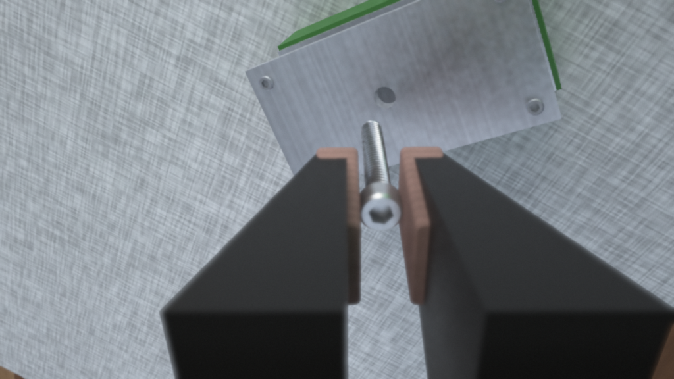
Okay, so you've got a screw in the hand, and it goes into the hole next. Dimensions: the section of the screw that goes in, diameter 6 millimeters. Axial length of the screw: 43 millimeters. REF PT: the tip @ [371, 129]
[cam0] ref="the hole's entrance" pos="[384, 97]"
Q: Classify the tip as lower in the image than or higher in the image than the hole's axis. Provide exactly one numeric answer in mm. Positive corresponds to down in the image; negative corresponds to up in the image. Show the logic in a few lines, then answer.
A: Tip at [371, 129], hole at [384, 97]
Gap along the axis ≈ 11.1 mm
Pushed straight in, it lands at [380, 116]
Its miss has a component of 19.5 px down in the image
Scale that way ≈ 3.29 px/mm
Offset = 19.5 / 3.29 = 5.9 mm
=> 5.9

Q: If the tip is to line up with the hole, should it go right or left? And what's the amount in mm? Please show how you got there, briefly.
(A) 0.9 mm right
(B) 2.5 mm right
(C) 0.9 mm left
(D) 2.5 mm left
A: Tip at [371, 129], hole at [384, 97]
Gap along the axis ≈ 11.1 mm
Pushed straight in, it lands at [380, 116]
Its miss has a component of 3.2 px left
Scale that way ≈ 3.38 px/mm
Offset = 3.2 / 3.38 = 0.9 mm
=> A

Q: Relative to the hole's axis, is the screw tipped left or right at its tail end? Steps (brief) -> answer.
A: Tip at [371, 129]
30 mm back along its center line: [377, 183]
If it were straight, that would be at [340, 175]
The difference has a component of 35.7 px right
At about 4.25 px/mm, that's 35.7 / 4.25 = 8.4 mm
Its tail end leans asin(8.4 / 30) = 16° that way, so its tip points left
=> Right

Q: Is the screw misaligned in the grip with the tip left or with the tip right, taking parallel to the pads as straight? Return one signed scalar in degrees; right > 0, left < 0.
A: 0

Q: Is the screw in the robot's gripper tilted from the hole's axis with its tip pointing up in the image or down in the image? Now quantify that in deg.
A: 3° up

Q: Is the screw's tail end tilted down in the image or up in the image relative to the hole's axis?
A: Down

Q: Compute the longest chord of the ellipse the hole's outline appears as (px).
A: 22

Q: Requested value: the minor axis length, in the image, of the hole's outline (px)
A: 21

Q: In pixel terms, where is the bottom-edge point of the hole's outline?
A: [384, 108]
